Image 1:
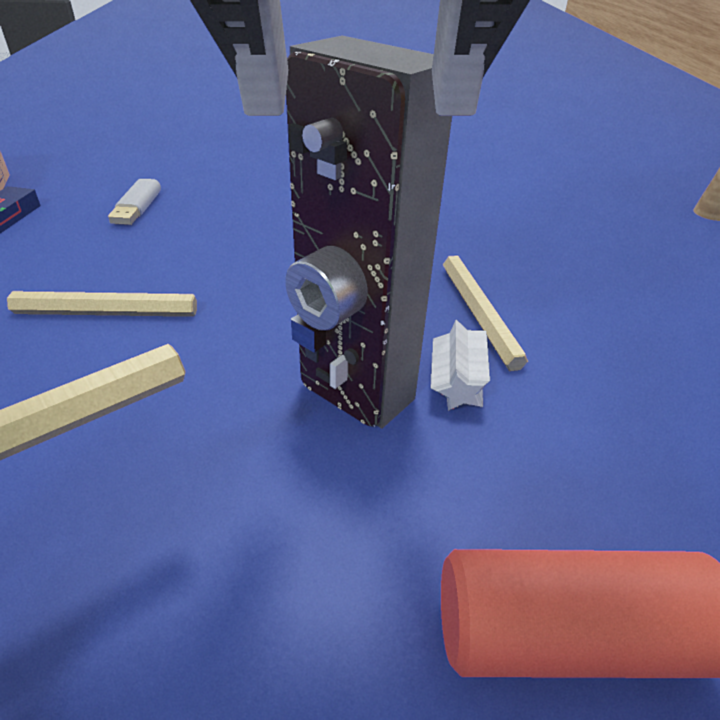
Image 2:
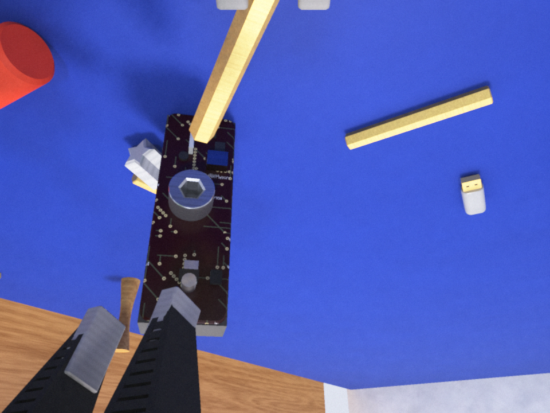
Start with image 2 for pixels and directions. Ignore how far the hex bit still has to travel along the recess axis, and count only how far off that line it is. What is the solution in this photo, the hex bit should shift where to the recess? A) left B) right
A

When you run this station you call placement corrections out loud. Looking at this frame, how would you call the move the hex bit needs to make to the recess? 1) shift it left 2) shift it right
1

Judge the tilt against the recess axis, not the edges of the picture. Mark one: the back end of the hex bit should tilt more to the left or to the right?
left

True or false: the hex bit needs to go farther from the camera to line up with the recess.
True

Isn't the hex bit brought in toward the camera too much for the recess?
Yes
